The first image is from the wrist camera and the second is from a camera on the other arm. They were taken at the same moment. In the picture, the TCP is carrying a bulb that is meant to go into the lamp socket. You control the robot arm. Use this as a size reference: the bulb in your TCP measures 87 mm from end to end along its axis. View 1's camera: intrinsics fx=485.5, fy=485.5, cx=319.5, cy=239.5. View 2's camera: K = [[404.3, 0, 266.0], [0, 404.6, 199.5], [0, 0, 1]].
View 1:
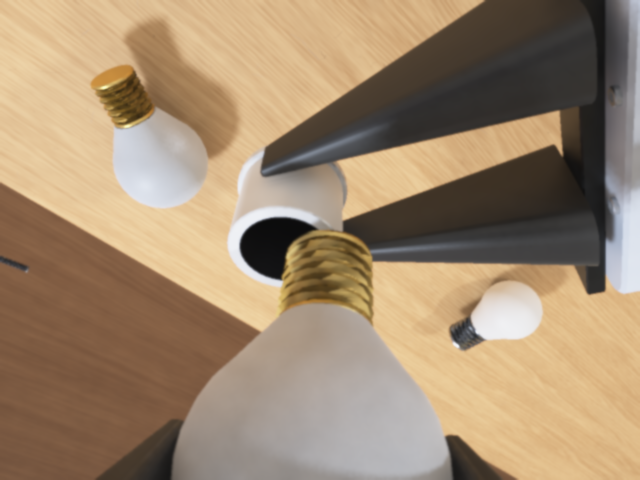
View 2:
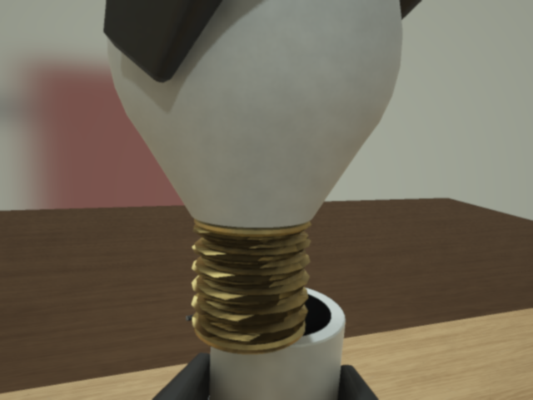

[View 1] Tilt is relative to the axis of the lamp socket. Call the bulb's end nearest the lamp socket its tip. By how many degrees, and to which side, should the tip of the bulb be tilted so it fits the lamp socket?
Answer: 2° to the left
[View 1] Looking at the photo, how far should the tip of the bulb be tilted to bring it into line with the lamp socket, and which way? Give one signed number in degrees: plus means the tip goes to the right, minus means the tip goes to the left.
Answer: -2°
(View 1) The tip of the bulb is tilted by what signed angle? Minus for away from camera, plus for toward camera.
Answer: +3°
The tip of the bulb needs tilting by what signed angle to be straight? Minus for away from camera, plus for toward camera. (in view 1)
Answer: -3°
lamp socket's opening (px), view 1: (284, 250)
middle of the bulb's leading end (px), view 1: (329, 258)
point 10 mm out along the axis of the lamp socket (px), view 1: (281, 276)
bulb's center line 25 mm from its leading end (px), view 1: (323, 330)
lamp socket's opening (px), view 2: (278, 309)
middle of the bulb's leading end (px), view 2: (249, 327)
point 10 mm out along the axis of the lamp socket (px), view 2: (280, 272)
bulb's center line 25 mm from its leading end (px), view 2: (252, 218)
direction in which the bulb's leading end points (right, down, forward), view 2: [-0.03, 0.99, 0.16]
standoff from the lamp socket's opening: 1 mm
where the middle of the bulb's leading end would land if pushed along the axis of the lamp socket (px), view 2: (249, 331)
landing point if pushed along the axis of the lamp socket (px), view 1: (329, 255)
